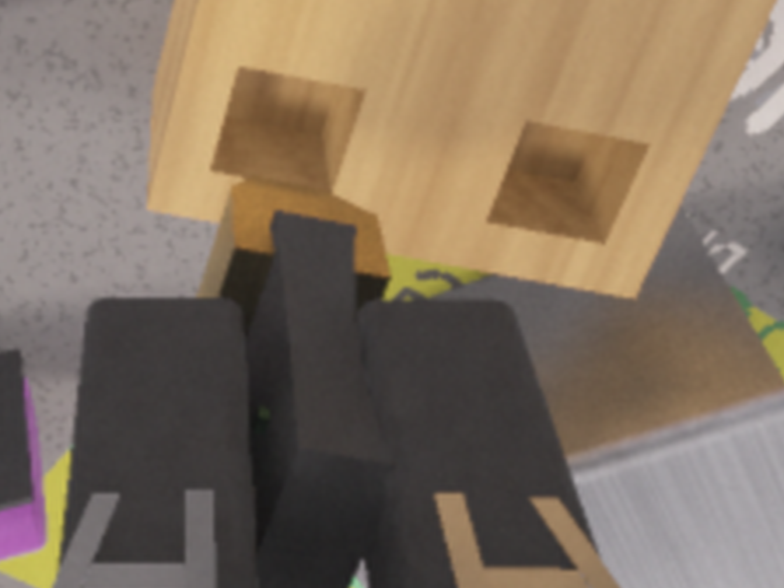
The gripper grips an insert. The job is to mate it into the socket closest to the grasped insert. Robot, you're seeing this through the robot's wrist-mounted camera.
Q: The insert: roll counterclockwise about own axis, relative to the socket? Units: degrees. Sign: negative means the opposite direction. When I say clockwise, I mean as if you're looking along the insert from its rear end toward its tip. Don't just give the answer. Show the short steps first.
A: Across its tip, its midline runs from (244, 204) to (314, 218)
Matched to the socket, that would run from (244, 204) to (314, 217)
So it's rolled about 1° clockwise
Answer: -1
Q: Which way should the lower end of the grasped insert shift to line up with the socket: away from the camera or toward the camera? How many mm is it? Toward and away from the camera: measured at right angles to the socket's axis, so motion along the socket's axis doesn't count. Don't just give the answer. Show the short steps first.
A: Tip at (279, 211), socket at (286, 131)
Gap along the axis ≈ 12.3 mm
Pushed straight in, it lands at (270, 126)
Its miss has a component of 6.3 px toward the camera
Scale that way ≈ 8.63 px/mm
Offset = 6.3 / 8.63 = 0.7 mm
Answer: Away, 0.7 mm
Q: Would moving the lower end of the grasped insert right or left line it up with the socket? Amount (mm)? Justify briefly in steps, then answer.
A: Tip at (279, 211), socket at (286, 131)
Gap along the axis ≈ 12.3 mm
Pushed straight in, it lands at (270, 126)
Its miss has a component of 15.3 px left
Scale that way ≈ 10.4 px/mm
Offset = 15.3 / 10.4 = 1.5 mm
Answer: Right, 1.5 mm
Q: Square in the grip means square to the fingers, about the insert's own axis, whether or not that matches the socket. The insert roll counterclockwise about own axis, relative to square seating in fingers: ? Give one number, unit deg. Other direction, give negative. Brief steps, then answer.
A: Across its tip, its midline runs from (244, 204) to (314, 218)
Square in the fingers, that would run from (243, 211) to (316, 211)
So it's rolled about 14° clockwise
Answer: -14
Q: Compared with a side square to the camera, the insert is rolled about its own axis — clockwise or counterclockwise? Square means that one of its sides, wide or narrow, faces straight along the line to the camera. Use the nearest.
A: Clockwise
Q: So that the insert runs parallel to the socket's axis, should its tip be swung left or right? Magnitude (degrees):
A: 0 degrees
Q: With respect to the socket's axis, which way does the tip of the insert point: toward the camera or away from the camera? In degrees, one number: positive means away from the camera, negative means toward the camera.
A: 0
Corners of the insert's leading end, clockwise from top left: (253, 175), (324, 189), (304, 246), (235, 232)
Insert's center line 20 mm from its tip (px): (299, 399)
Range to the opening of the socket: 11.5 cm
